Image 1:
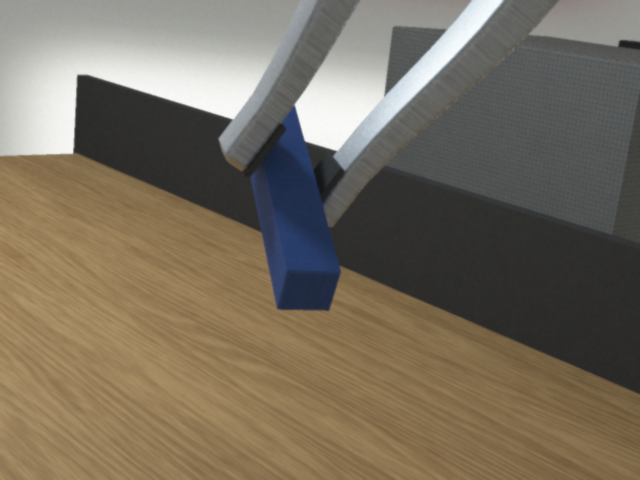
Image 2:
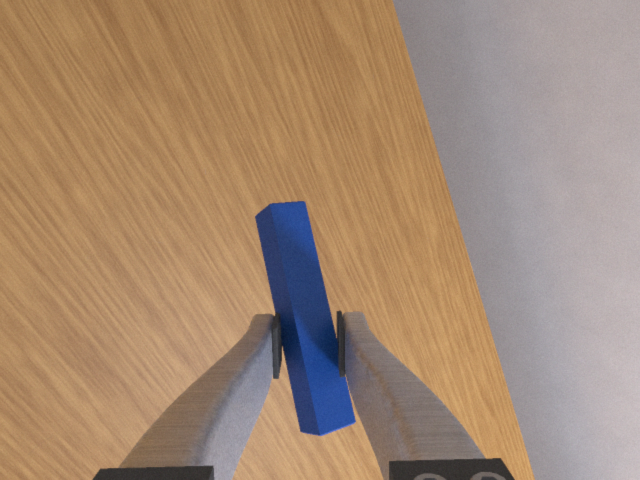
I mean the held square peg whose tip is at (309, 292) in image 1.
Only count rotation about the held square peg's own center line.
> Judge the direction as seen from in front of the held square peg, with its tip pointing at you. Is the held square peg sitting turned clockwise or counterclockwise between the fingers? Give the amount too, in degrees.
29° counterclockwise
